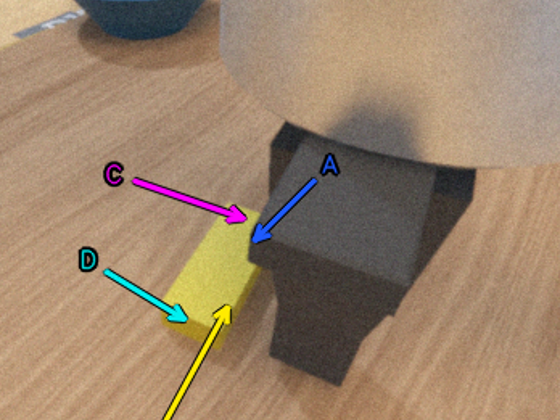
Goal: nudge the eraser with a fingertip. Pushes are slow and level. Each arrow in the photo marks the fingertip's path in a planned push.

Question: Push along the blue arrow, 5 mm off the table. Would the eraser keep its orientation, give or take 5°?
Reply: Yes.
